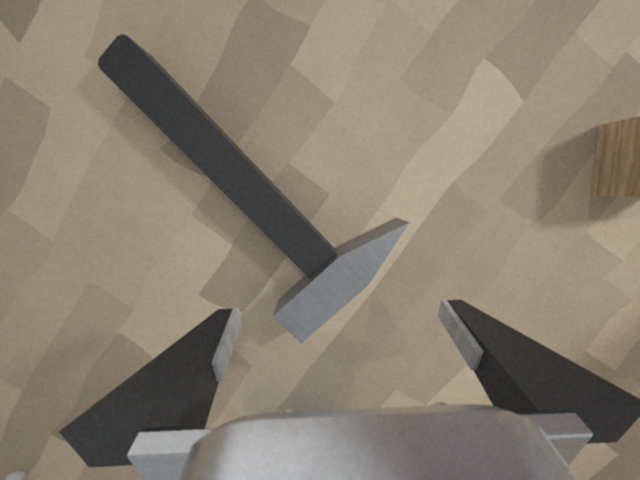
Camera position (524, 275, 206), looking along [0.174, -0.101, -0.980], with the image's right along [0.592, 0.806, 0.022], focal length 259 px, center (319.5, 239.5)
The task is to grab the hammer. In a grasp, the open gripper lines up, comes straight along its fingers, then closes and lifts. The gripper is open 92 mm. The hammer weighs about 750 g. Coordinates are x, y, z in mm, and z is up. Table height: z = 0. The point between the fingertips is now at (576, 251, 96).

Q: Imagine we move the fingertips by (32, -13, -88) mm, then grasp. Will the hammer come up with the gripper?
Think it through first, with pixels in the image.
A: Open fingertips: (283, 300) and (394, 296)
Their height above the table: 8 mm
Way in: a finger hits the hammer at (279, 323).
Answer: No

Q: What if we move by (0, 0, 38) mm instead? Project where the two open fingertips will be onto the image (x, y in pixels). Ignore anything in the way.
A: (206, 373) and (494, 361)

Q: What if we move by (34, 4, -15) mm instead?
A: (295, 343) and (464, 336)

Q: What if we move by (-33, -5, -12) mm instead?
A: (195, 258) and (384, 251)

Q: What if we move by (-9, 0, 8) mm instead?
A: (221, 309) and (437, 300)

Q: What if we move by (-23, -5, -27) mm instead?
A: (219, 265) and (386, 259)

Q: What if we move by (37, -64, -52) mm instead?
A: (224, 369) and (354, 363)

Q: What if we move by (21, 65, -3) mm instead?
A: (381, 267) and (577, 260)

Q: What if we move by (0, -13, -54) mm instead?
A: (247, 287) and (384, 282)
